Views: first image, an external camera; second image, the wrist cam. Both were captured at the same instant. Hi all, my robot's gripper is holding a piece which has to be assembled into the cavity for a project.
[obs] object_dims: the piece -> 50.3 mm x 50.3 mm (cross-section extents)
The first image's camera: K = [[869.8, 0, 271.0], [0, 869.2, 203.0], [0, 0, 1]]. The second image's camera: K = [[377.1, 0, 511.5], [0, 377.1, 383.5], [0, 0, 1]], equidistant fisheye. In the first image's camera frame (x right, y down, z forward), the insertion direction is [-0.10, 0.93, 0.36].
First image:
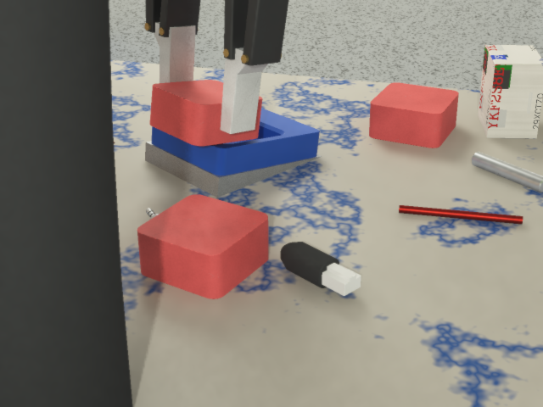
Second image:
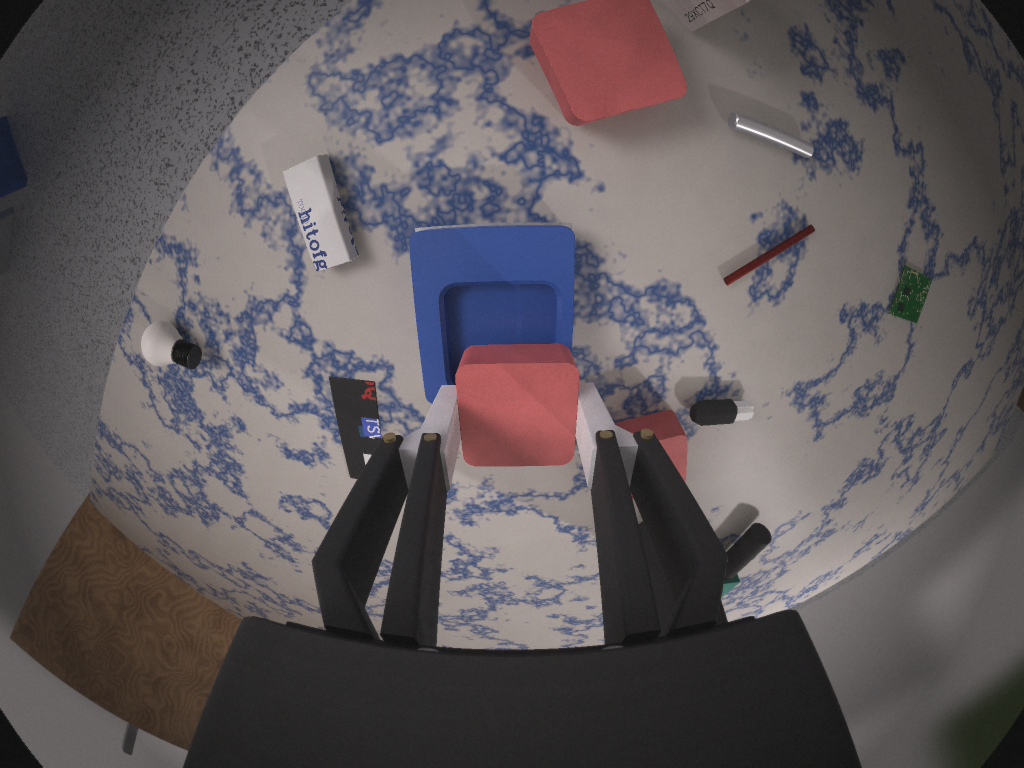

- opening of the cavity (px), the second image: (501, 340)
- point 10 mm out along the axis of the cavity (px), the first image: (230, 111)
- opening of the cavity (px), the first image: (229, 127)
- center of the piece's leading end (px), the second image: (517, 393)
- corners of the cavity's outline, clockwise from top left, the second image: (441, 287), (557, 284), (555, 389), (450, 390)
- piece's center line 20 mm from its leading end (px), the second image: (517, 413)
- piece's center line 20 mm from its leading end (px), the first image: (206, 98)
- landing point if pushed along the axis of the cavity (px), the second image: (517, 391)
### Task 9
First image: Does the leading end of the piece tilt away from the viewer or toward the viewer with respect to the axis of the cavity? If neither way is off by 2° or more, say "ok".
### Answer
ok
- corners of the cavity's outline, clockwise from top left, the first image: (172, 121), (233, 112), (286, 133), (223, 144)
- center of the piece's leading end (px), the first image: (203, 130)
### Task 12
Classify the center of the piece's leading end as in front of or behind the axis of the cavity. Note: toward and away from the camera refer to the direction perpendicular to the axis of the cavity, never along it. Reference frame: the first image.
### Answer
in front
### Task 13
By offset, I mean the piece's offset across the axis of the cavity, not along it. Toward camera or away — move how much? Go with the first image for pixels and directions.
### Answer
23 mm away from the camera.
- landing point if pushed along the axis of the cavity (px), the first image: (203, 135)
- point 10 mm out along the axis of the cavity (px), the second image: (500, 347)
